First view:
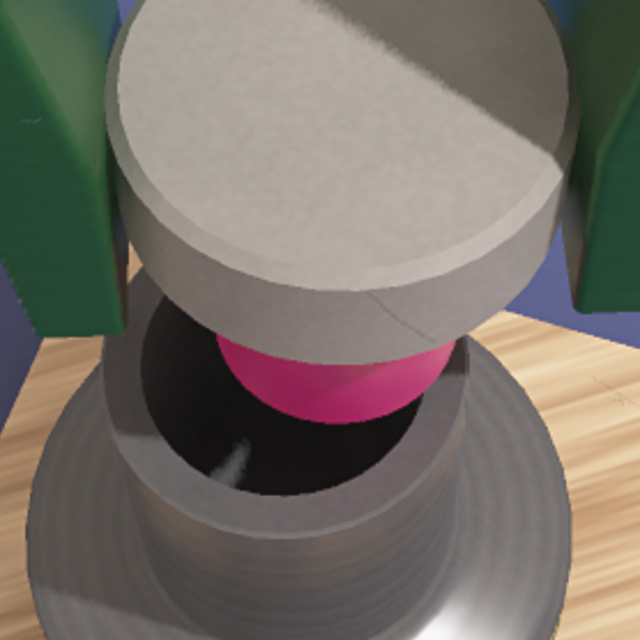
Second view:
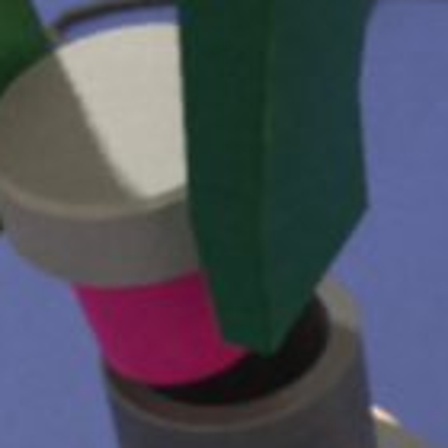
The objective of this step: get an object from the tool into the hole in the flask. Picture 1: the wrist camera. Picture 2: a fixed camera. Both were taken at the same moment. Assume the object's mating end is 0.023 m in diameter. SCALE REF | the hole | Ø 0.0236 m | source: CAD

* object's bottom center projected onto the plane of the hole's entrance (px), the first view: [336, 330]
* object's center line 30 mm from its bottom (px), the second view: [128, 125]
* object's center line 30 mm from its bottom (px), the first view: [341, 95]
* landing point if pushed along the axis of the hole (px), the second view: [186, 341]
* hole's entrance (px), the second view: [230, 336]

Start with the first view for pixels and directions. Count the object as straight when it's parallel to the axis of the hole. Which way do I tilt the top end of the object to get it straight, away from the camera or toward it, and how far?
Toward the camera, 3 degrees

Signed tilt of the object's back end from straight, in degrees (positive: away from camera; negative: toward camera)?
+3°
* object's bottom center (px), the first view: [336, 314]

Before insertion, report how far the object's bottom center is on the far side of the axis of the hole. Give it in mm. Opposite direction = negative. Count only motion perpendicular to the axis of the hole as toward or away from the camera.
2
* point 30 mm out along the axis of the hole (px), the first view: [267, 173]
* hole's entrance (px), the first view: [283, 360]
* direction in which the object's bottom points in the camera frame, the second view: [0.11, 0.79, 0.61]
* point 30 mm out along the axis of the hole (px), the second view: [194, 134]
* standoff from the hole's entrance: 3 mm

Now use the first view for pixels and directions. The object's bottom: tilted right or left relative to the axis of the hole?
left
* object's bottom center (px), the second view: [182, 321]
